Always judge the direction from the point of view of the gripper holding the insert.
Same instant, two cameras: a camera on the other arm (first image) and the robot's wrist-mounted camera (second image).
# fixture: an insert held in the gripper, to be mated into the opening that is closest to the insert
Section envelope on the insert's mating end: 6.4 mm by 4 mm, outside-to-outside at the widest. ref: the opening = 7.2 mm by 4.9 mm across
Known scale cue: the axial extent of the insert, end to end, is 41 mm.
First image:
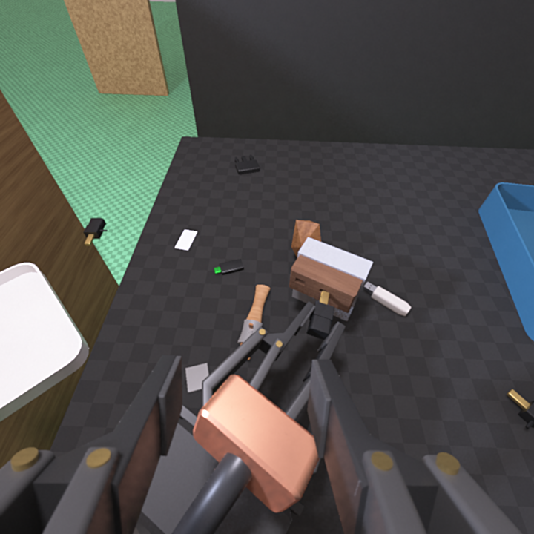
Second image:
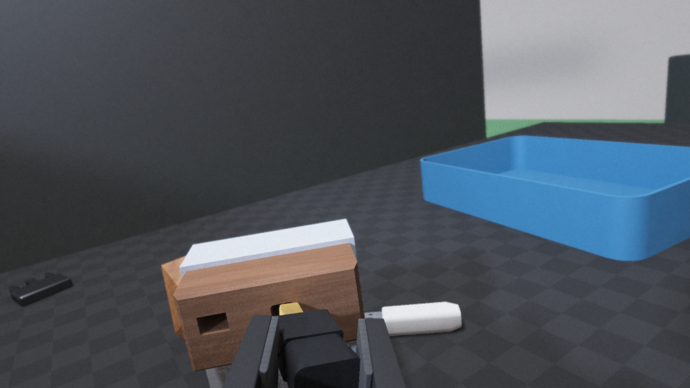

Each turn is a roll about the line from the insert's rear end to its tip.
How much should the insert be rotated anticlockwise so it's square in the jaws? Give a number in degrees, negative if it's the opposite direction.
-1
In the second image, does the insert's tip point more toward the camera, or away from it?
away
